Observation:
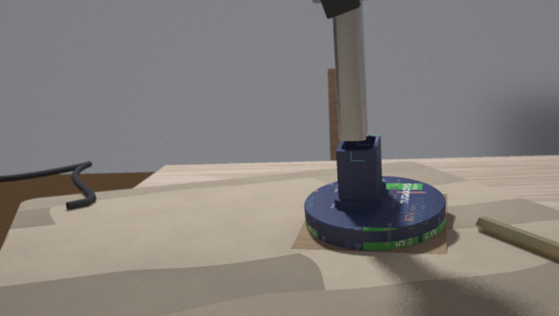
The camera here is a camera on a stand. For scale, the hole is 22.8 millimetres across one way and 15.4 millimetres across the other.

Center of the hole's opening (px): [358, 142]
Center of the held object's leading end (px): [353, 134]
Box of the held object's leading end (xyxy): [338, 128, 368, 141]
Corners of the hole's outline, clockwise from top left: [346, 136], [376, 135], [371, 150], [339, 150]
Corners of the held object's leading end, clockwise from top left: [342, 129], [368, 128], [365, 140], [338, 141]
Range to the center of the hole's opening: 32.5 cm
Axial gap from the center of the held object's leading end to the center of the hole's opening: 0.0061 m
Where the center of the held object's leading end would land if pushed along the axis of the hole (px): [354, 146]
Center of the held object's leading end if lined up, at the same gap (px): [358, 131]
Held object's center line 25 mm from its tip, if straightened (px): [351, 83]
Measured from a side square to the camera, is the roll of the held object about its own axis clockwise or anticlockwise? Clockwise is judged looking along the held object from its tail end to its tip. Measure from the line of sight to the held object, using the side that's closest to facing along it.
Clockwise
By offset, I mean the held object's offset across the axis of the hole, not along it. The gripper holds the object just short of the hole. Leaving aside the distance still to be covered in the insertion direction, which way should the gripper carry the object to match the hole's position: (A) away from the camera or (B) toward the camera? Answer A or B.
A
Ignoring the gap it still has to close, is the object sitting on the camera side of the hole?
Yes
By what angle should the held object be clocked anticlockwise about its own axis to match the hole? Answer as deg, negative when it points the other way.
-3
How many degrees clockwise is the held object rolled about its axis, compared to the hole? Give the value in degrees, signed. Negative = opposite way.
-3
